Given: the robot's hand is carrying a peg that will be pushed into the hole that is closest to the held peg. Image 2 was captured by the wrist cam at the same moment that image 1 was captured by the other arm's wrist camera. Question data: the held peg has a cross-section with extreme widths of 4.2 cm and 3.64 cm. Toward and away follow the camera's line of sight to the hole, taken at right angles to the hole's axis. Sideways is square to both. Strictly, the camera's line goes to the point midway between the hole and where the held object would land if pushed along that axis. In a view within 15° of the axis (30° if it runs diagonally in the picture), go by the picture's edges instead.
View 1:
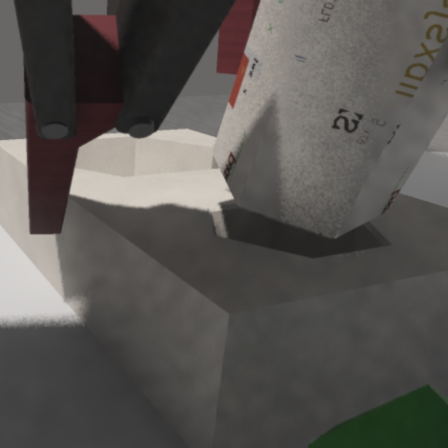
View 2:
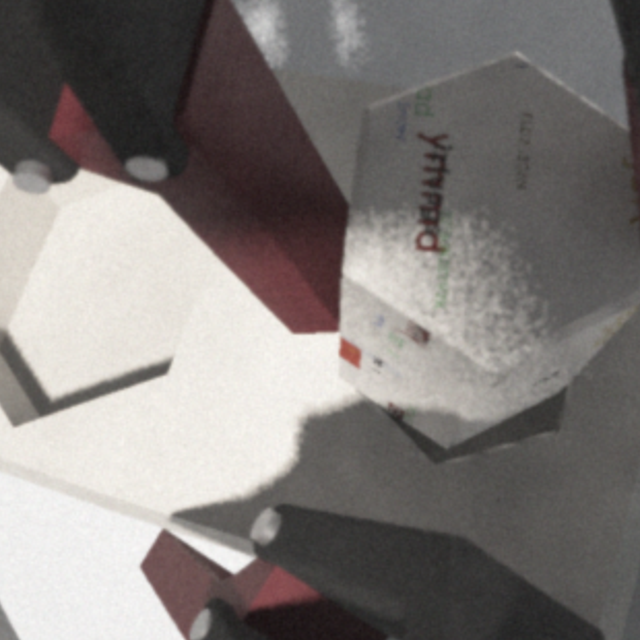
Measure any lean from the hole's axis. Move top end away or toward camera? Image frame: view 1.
away
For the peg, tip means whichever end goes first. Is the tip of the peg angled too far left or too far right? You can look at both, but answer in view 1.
Too far left
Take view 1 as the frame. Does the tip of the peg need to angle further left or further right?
Further right
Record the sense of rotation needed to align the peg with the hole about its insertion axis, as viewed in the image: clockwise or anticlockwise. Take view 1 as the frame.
clockwise
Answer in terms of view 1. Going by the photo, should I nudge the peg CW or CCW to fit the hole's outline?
Nudge it 15° CW.
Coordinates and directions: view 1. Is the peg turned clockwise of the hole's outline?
No.
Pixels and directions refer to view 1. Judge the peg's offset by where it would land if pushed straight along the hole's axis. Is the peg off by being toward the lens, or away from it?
Away from the lens, 0.8 mm.
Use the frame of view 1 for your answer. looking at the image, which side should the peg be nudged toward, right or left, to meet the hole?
right
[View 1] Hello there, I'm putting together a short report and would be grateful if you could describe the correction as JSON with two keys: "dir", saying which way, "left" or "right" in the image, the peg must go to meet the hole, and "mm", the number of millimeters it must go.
{"dir": "right", "mm": 0.8}
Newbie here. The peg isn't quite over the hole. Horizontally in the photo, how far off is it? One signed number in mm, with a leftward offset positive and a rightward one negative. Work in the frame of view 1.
+0.8 mm
